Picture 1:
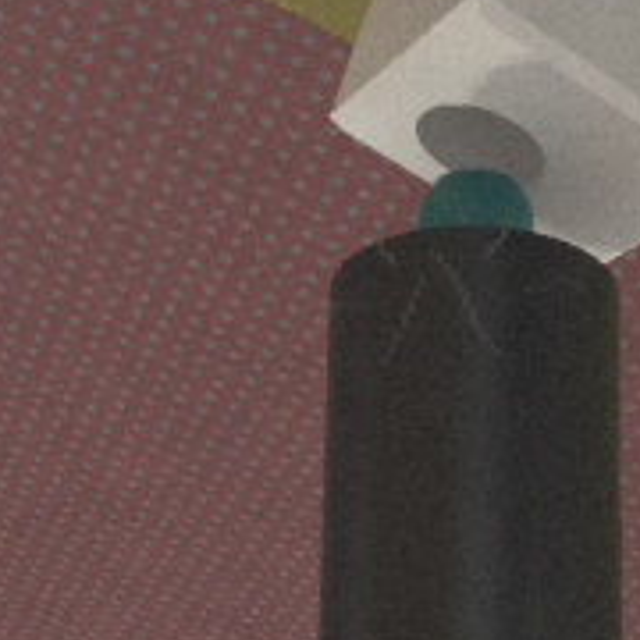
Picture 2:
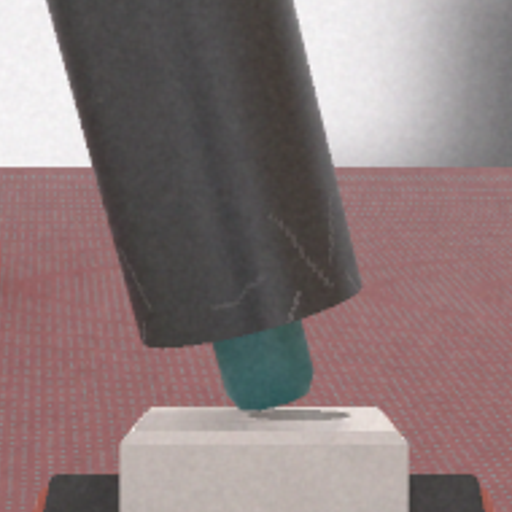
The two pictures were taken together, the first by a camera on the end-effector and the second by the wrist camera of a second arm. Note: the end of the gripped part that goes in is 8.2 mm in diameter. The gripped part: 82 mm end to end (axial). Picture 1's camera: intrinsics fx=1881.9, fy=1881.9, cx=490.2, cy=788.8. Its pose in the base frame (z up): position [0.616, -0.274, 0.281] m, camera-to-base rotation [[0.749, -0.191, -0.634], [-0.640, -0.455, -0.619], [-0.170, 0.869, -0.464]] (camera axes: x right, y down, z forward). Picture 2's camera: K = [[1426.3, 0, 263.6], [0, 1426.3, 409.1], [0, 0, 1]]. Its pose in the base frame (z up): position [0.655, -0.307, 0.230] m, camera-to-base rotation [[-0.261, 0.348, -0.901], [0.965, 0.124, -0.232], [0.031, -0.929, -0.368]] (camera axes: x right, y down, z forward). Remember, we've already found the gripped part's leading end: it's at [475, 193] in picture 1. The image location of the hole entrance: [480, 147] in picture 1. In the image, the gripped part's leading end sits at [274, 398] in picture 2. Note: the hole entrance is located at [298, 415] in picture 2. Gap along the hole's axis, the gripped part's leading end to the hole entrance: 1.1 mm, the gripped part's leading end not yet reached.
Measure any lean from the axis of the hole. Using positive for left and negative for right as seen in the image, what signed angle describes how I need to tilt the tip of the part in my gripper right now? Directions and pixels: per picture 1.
-16°
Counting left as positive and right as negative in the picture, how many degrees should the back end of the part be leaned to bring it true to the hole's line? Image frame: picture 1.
16°
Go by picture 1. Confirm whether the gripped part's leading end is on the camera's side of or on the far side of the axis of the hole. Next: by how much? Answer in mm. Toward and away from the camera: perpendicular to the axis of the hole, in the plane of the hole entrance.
far side, 4.1 mm
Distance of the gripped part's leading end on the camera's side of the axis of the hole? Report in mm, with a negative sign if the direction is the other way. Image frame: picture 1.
-4.1
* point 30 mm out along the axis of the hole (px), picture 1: [343, 547]
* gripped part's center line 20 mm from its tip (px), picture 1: [472, 463]
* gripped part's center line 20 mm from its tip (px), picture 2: [216, 178]
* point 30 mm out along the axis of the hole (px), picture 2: [299, 61]
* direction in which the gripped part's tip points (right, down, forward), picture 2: [0.25, 0.94, 0.23]
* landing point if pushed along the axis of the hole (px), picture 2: [274, 410]
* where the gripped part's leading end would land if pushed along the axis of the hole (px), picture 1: [480, 180]
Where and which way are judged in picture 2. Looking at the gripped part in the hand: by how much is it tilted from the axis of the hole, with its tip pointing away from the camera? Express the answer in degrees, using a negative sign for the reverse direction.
+8
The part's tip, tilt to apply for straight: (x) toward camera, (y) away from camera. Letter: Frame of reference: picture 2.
x
